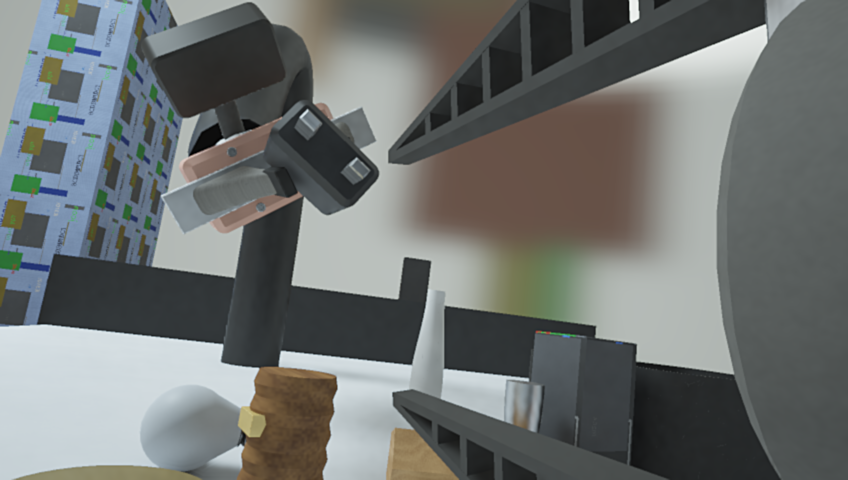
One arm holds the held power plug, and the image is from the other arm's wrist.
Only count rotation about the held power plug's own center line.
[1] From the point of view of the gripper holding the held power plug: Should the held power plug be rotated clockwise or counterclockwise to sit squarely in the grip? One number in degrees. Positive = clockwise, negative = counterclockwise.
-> -19
